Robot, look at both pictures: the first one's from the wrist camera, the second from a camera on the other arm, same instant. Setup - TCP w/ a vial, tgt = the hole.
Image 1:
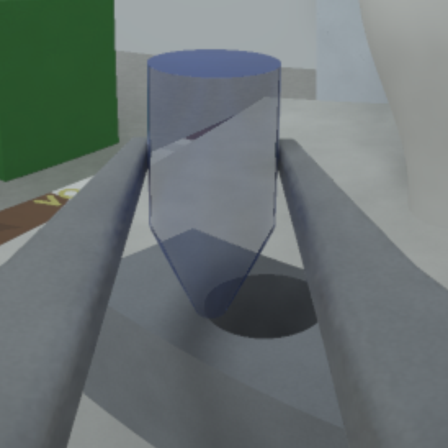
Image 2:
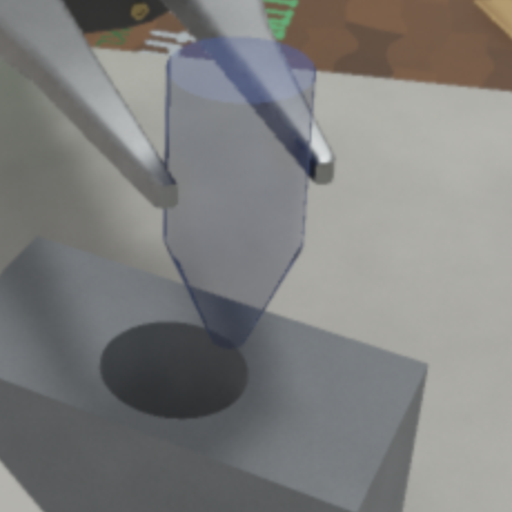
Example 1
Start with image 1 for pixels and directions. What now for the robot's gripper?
Move the vial 14 mm to the right and 5 mm further from the camera. Then guide it straight in.
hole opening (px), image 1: (265,303)
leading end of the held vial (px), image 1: (210,310)
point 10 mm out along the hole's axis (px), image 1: (265,272)
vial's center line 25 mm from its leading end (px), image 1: (212,226)
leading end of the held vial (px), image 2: (228,338)
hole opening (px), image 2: (173,368)
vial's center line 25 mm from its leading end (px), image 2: (232,240)
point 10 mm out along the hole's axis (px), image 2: (176,330)
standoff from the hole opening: 2 mm
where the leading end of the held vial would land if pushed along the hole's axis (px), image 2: (227,344)
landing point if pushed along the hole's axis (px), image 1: (211,315)
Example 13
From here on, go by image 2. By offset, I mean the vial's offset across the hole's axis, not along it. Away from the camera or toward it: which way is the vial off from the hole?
away
